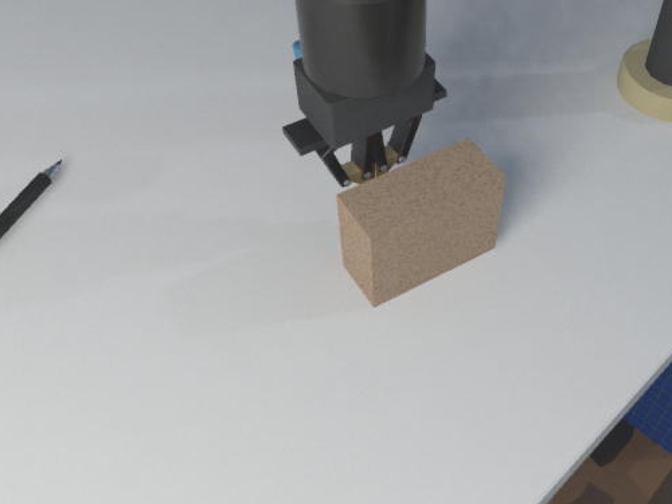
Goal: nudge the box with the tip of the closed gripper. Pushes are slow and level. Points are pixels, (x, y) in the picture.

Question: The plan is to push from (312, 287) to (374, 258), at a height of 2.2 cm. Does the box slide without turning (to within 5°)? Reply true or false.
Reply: true
